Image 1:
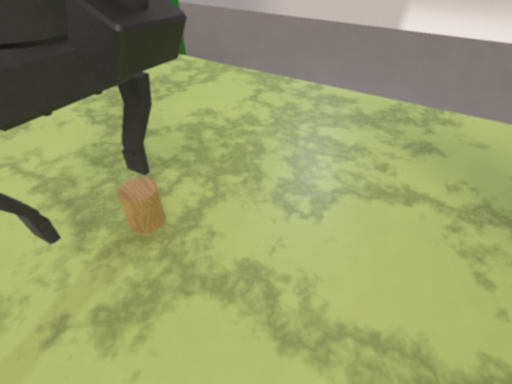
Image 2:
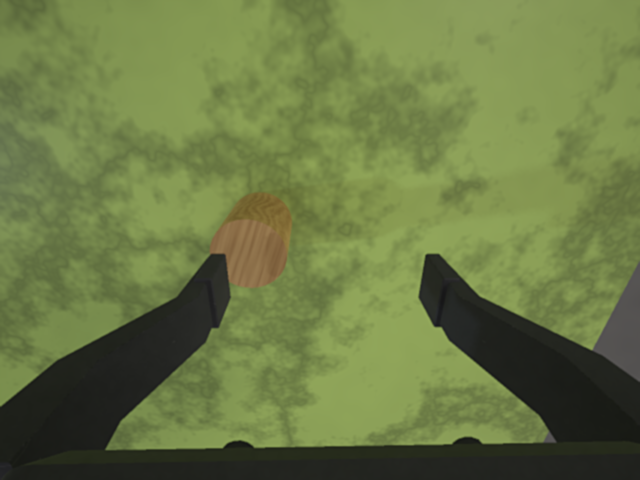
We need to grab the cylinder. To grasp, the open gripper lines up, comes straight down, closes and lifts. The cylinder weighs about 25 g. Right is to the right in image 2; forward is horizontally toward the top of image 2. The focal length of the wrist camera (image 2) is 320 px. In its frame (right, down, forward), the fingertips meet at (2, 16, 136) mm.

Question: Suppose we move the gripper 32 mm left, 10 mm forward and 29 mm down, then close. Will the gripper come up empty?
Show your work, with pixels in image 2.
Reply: Open fingertips: (174, 229) and (341, 229)
Their height above the table: 28 mm
Way in: clear.
The fingers overlap it by 15 mm from their tips.
Width at the pads: 34 mm
Once gripped, the pads press on it head-on.
Weight: about 25 g
Center of mass: (255, 236), 7 mm horizontally from the middle of where it's gripped
The pads can hold that.
Answer: No

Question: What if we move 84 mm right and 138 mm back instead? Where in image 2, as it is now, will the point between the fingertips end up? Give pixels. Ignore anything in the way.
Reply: (461, 470)

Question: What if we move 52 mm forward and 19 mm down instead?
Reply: (324, 143)

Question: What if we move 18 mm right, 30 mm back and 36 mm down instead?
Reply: (355, 288)
